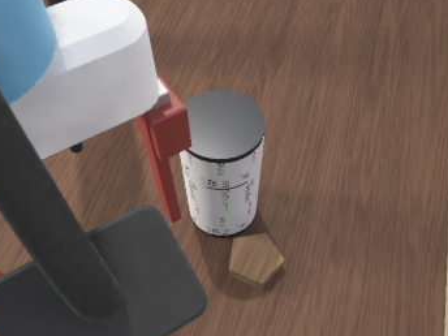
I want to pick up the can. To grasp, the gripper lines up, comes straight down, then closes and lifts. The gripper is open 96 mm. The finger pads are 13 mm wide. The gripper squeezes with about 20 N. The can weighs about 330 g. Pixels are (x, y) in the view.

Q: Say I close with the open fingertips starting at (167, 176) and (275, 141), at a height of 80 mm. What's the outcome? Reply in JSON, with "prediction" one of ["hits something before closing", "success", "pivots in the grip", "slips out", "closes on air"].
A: {"prediction": "success"}
